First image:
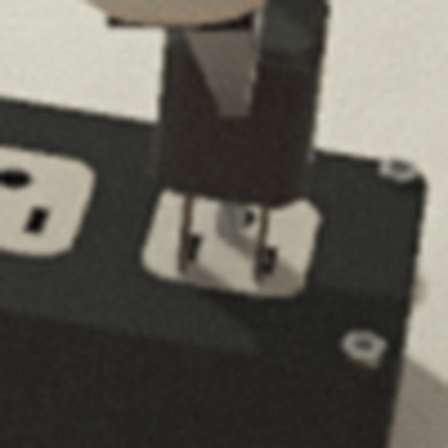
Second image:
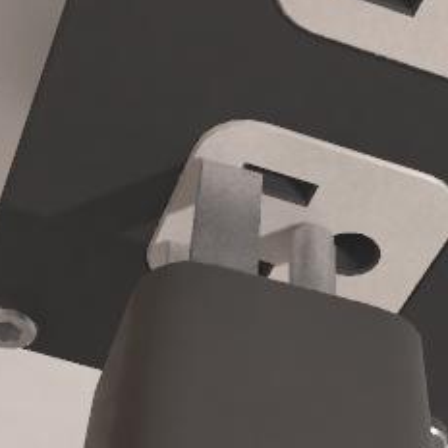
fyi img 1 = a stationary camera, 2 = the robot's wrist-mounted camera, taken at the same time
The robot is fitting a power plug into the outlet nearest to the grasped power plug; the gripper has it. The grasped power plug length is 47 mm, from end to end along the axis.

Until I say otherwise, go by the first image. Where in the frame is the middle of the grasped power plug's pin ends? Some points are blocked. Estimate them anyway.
[224, 251]

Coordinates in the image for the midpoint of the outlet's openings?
[232, 236]

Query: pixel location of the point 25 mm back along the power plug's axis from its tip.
[237, 125]

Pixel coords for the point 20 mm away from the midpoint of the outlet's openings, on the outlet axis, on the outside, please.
[243, 136]

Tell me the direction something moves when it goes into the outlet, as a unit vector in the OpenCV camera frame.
[-0.05, 0.87, 0.49]

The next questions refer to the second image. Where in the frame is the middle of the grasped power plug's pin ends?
[259, 223]

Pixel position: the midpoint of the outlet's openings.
[299, 239]

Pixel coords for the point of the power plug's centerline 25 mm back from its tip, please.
[249, 433]

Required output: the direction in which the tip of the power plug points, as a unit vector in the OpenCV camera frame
[0.05, -0.53, 0.84]

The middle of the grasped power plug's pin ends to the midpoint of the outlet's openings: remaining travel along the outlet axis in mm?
0.2 mm

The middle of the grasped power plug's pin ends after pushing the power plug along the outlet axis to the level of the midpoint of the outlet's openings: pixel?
[259, 222]

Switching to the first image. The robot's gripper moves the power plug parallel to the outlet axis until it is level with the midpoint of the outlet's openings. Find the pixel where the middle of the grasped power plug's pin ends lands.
[224, 251]

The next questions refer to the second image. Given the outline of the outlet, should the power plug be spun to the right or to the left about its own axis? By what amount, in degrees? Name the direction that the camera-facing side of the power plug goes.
Right, 3 deg

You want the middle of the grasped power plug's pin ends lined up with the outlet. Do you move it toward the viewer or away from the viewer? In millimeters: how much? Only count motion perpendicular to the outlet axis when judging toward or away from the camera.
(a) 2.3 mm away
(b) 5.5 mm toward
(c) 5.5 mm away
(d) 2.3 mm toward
a

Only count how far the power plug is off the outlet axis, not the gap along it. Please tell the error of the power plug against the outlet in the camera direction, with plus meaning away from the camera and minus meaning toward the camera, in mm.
-2.3 mm

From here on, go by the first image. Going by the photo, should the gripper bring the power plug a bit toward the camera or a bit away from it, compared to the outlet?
A bit away from the camera, 4.8 mm.

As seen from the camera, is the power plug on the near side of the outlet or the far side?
near
